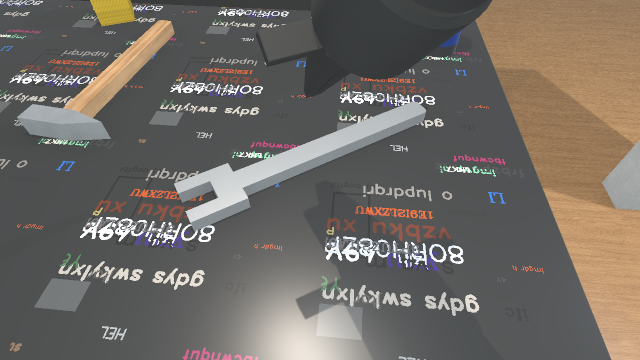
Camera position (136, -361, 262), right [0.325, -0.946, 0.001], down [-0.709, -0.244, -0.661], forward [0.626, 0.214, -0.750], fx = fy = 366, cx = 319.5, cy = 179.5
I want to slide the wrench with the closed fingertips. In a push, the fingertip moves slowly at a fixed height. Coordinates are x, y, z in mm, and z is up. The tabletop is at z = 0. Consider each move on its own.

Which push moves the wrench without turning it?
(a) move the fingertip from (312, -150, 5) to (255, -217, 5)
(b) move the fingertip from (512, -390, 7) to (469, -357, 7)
(b)

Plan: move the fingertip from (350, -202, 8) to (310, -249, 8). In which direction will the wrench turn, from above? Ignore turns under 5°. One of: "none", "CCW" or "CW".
CCW

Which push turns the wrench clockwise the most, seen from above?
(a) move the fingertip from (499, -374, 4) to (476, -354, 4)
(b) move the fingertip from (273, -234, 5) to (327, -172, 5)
(b)

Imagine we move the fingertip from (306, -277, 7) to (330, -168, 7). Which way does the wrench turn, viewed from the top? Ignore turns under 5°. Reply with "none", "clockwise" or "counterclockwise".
clockwise

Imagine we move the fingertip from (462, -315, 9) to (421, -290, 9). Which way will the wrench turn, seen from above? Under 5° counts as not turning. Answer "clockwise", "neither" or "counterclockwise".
neither

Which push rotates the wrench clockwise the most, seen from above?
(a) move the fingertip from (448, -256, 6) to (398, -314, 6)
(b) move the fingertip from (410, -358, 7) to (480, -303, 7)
(a)
